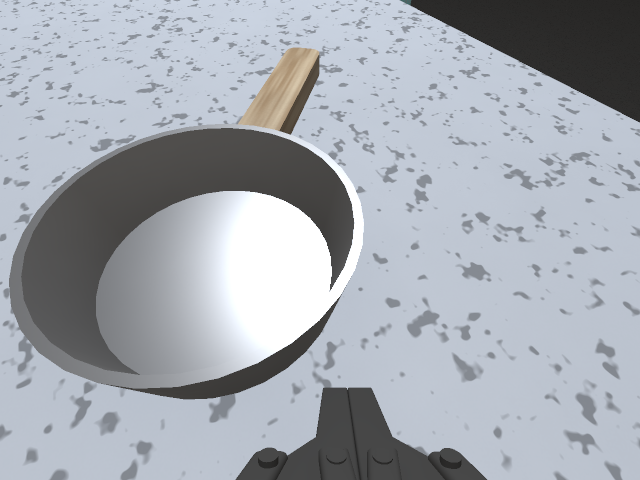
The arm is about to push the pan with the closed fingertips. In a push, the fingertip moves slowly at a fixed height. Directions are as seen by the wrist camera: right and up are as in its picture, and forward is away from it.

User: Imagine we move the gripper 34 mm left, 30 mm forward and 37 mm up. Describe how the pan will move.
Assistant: It slides along with almost no turn.

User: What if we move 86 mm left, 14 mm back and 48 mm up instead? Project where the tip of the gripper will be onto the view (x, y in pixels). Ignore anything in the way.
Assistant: (40, 254)
